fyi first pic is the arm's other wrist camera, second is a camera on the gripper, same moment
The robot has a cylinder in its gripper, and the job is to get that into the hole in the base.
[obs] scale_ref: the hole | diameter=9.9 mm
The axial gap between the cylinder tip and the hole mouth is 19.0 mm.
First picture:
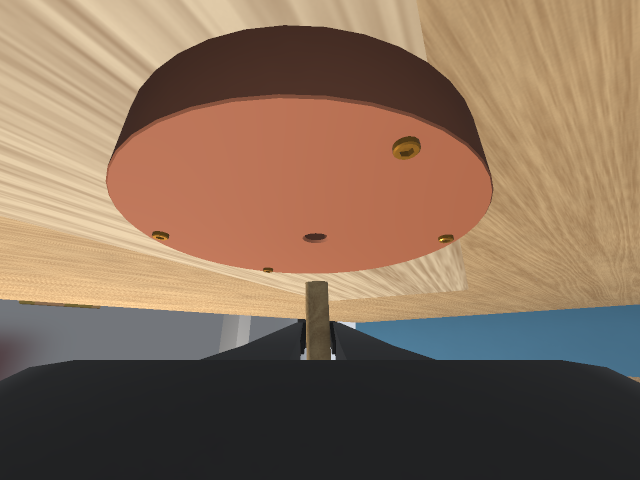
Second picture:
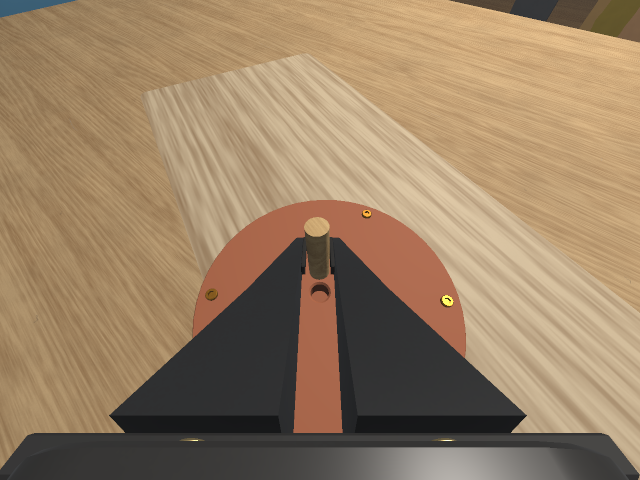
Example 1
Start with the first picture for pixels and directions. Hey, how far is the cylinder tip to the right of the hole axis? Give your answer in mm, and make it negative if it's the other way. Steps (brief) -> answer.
Leading end at [316, 282], hole at [316, 238]
Gap along the axis ≈ 19.0 mm
Pushed straight in, it lands at [316, 241]
Its miss has a component of 0.5 px right
Scale that way ≈ 2.22 px/mm
Offset = 0.5 / 2.22 = 0.2 mm
Answer: 0.2
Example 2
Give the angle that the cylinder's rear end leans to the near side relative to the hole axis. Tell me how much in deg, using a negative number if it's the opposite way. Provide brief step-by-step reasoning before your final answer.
If it were straight, the cylinder would be seen about 78° from end-on
It's seen about 82° from end-on
Its rear end leans 82 - 78 = 4° to the far side, so its leading end points to the near side
Answer: -4
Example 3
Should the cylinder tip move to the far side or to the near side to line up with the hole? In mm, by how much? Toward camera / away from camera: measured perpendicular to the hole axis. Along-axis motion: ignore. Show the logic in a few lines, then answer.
The first picture: leading end at [316, 282], hole at [316, 238]
The second picture: leading end at [319, 270], hole at [319, 292]
Let g be the gap along the axis, d the offset away from the first picture's camera, and s the offset to the right in the first picture
s ≈ 0.2 mm
In the first picture it looks 18.9 mm out along the axis: 0.93 g + 0.37 d = 18.9
In the second picture it looks 10.0 mm out along the axis: 0.36 g + 0.93 d - 0.01 s = 10.0
Solving: g = 19.0 mm, d = 3.4 mm
Answer: near side, 3.4 mm
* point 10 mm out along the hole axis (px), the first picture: [315, 260]
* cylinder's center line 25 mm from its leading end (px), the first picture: [318, 346]
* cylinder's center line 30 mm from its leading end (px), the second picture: [317, 231]
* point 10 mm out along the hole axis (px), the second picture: [319, 284]
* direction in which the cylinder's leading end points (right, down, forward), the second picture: [0.03, 0.62, 0.78]
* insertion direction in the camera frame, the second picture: [0.00, 0.57, 0.82]
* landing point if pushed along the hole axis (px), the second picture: [319, 286]
